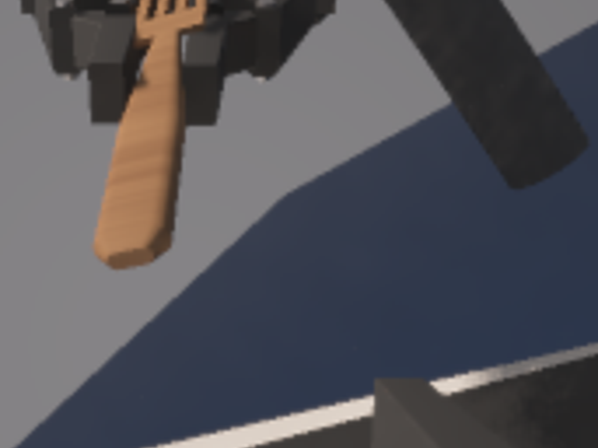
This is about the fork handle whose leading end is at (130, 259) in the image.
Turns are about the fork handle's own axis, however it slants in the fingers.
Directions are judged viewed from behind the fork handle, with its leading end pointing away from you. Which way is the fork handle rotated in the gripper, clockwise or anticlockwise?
Clockwise

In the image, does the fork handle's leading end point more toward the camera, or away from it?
Toward
